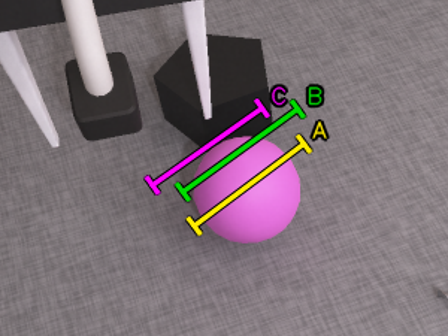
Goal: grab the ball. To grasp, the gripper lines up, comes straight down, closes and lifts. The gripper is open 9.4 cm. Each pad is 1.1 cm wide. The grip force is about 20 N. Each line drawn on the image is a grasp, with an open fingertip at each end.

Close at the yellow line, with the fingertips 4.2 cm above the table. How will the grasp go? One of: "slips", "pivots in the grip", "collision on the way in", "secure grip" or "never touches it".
secure grip
